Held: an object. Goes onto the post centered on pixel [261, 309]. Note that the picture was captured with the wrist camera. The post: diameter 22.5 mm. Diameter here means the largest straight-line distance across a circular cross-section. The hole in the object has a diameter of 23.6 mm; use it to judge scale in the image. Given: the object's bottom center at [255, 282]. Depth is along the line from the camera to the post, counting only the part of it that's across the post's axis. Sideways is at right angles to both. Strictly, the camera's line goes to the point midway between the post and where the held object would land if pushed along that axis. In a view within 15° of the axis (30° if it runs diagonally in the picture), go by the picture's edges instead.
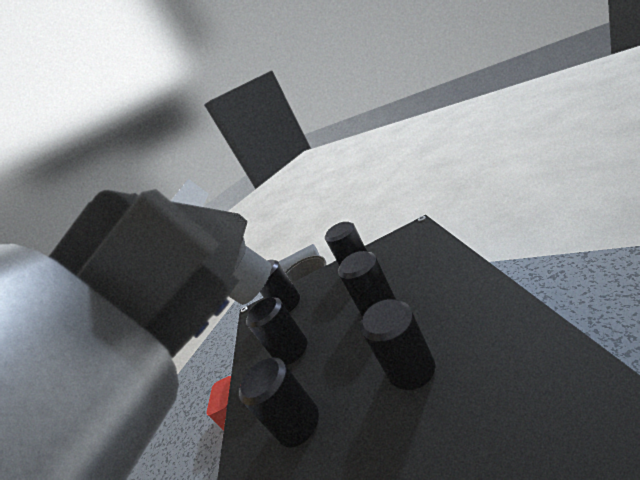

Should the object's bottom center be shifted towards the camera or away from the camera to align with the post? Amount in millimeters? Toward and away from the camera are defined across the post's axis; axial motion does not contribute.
16.2 mm towards

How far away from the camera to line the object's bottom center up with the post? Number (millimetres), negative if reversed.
-16.2

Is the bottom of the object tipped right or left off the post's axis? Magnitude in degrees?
19° right

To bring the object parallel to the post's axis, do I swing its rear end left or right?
Right
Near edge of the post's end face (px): [266, 316]
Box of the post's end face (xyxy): [247, 297, 276, 322]
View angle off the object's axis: 70°
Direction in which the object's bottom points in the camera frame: [0.71, 0.57, 0.41]
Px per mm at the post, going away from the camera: 0.9
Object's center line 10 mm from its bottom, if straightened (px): [246, 270]
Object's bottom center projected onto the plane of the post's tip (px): [262, 292]
